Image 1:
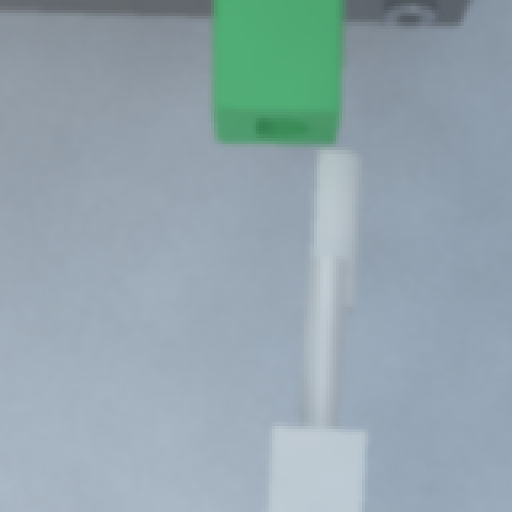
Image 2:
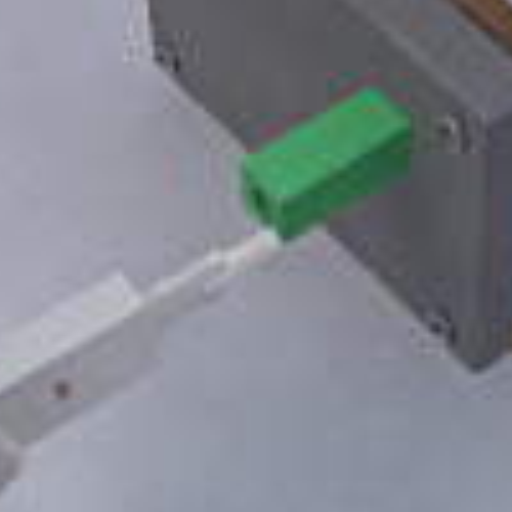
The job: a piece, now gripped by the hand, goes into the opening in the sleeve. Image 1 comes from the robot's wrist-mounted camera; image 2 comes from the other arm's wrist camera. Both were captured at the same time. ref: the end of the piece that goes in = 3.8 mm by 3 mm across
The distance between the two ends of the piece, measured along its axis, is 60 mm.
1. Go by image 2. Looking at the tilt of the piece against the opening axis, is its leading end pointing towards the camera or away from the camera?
Towards

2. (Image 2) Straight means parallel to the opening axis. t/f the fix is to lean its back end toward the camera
true

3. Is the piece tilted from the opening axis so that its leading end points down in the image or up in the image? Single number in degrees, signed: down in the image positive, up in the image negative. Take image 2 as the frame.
1.0

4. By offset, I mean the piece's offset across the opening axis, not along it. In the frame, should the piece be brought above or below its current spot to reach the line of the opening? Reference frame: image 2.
Above
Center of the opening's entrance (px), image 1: [276, 127]
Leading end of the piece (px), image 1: [334, 156]
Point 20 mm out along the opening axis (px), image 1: [272, 437]
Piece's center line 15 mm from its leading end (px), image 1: [321, 381]
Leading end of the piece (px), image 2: [275, 242]
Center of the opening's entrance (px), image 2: [261, 203]
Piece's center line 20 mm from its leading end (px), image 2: [127, 328]
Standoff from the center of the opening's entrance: 0.11 cm
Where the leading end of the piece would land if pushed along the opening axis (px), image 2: [282, 237]
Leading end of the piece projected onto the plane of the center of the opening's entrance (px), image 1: [334, 139]

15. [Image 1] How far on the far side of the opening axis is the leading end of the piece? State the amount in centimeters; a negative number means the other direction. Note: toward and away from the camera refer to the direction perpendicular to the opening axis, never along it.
0.25

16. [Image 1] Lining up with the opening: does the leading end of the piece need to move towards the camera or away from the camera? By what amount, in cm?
0.25 cm towards
